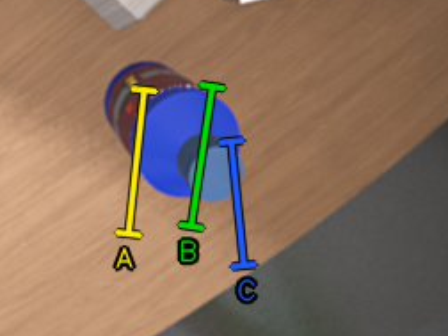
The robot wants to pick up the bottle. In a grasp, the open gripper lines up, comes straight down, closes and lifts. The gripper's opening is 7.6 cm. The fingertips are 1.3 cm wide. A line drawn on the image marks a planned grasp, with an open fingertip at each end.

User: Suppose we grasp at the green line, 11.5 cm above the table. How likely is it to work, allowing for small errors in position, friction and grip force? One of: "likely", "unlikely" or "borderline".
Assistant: likely
